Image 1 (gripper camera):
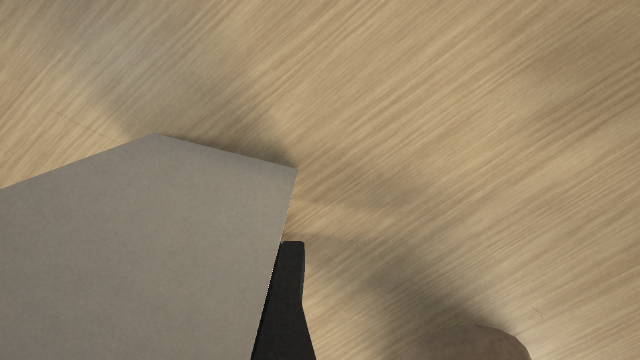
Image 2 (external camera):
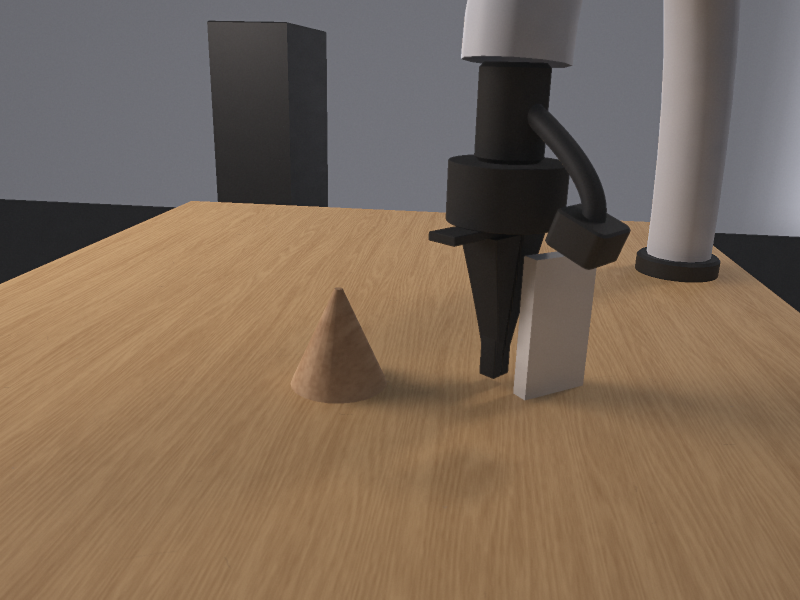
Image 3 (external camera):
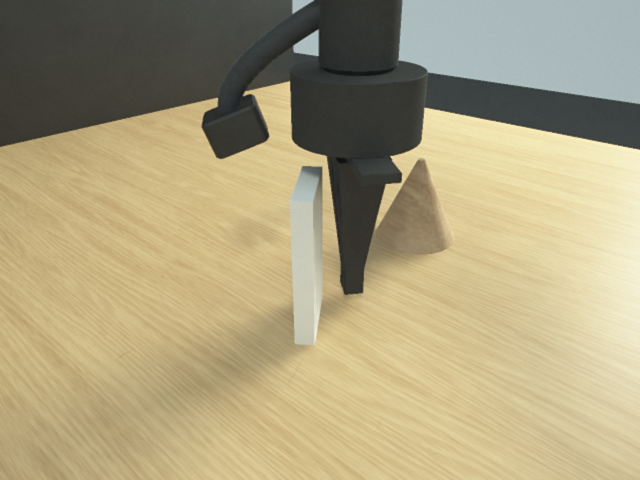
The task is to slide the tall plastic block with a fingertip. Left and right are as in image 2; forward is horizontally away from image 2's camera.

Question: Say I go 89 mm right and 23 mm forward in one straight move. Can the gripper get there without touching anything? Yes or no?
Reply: No
